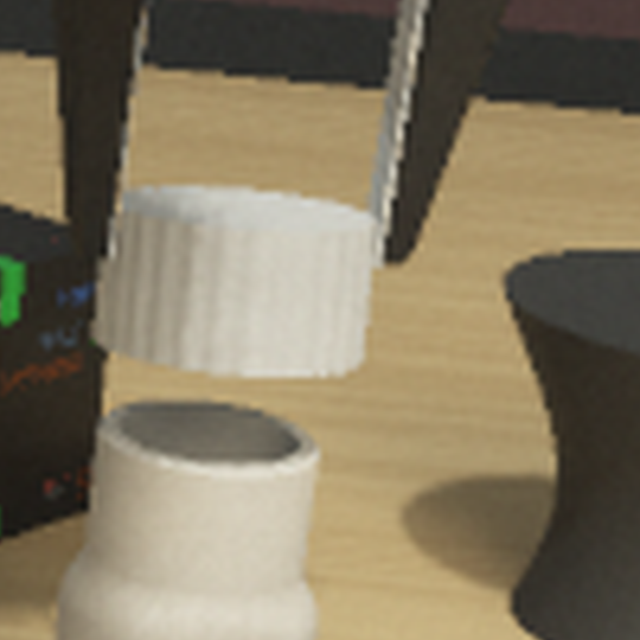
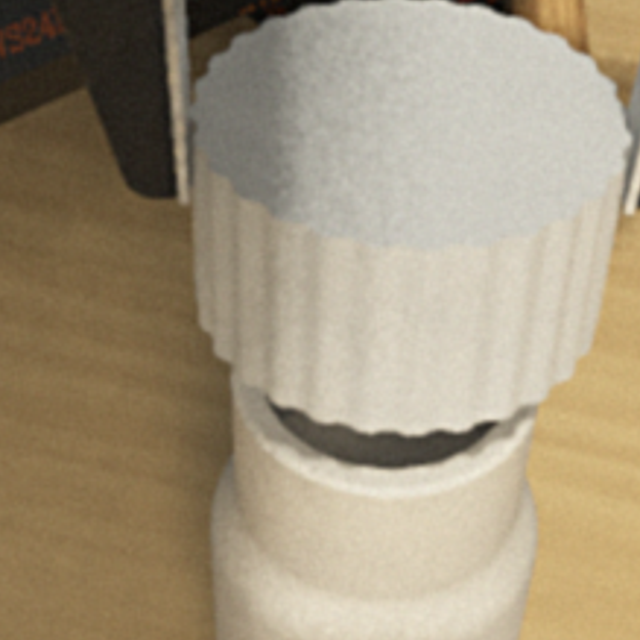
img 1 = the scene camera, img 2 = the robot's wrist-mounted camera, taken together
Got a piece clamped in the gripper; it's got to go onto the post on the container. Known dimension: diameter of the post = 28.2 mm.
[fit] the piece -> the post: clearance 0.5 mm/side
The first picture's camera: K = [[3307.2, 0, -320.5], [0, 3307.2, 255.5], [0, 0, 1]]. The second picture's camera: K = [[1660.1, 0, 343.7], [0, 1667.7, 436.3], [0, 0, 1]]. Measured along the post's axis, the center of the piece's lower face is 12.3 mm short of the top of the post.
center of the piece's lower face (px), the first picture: (227, 348)
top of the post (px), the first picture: (208, 433)
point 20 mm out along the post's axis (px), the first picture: (227, 284)
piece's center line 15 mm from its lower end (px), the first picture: (237, 231)
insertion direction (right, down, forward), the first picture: [-0.07, 0.96, 0.28]
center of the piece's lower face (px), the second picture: (397, 292)
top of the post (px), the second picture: (386, 368)
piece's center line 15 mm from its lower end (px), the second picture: (408, 143)
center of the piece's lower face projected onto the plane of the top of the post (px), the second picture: (389, 387)
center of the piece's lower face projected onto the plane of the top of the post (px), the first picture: (215, 440)
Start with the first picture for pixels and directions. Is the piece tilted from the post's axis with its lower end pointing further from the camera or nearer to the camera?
nearer
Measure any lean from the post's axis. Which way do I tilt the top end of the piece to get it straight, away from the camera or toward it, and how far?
Toward the camera, 6.2 degrees
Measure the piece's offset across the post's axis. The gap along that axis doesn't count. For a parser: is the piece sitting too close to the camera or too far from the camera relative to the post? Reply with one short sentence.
It is too close to the camera.
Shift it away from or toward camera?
Away
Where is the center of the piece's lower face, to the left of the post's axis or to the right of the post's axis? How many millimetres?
right, 0.9 mm
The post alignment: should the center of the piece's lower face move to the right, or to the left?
left
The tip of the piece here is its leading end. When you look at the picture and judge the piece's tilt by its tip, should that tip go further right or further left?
The tip should go further left.
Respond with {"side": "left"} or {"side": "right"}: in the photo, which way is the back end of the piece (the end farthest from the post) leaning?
{"side": "left"}
